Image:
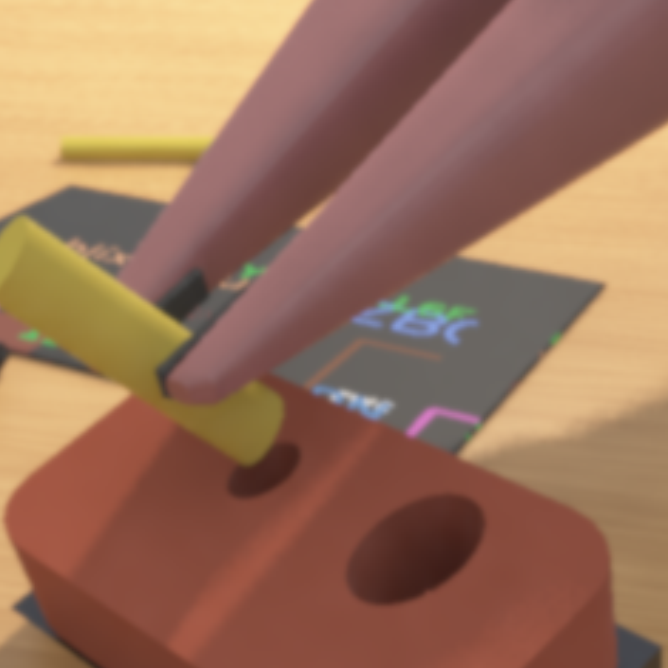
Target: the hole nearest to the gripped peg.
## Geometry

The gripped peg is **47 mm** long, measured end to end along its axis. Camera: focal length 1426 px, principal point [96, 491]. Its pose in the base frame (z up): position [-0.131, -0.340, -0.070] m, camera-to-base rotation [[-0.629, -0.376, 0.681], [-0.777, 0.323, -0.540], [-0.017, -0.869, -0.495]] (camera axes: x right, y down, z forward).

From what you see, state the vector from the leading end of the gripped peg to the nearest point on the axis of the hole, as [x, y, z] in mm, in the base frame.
[-2.4, 2.7, -1.0]
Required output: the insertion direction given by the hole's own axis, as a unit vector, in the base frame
[0.00, -0.34, -0.94]
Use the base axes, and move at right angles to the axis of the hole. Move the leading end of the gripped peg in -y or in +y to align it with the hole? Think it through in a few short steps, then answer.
Move right ≈ -1.0 mm, along [-0.58, -0.77, 0.27]
Move away from the camera ≈ -3.6 mm, along [0.81, -0.55, 0.20]
y: -1.0 × -0.77 + -3.6 × -0.55 = 2.8 mm
Answer: +y
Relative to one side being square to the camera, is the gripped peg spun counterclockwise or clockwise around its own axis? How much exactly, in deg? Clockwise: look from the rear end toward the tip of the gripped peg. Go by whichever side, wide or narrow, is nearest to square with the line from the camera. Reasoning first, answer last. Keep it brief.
Across its tip, its midline runs from [244, 464] to [276, 395]
Square to the camera, that would run from [238, 462] to [282, 397]
So it's rolled about 16° counterclockwise
Answer: 16° counterclockwise
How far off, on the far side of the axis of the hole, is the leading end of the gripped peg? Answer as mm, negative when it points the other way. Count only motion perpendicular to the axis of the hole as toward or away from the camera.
3.6
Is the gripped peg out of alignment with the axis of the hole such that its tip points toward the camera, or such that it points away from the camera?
Away
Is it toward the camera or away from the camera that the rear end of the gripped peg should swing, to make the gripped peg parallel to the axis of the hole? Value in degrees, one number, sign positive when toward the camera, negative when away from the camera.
-8
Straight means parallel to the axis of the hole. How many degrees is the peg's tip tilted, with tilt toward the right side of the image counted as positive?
30°
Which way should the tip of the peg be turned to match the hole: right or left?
Left
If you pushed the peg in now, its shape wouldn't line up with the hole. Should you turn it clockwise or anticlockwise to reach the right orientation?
Turn it clockwise.
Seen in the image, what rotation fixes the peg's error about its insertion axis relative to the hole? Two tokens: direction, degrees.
clockwise 7
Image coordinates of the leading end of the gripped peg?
[260, 429]
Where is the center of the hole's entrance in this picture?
[264, 469]
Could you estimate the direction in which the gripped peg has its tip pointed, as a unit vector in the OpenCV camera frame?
[0.70, 0.40, 0.59]
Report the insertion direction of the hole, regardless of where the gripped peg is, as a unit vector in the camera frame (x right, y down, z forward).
[0.28, 0.71, 0.65]
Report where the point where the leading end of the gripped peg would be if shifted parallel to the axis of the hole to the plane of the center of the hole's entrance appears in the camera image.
[266, 450]
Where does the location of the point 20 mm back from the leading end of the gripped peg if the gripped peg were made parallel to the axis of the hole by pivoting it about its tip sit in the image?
[228, 311]
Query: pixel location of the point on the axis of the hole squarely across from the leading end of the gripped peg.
[258, 448]
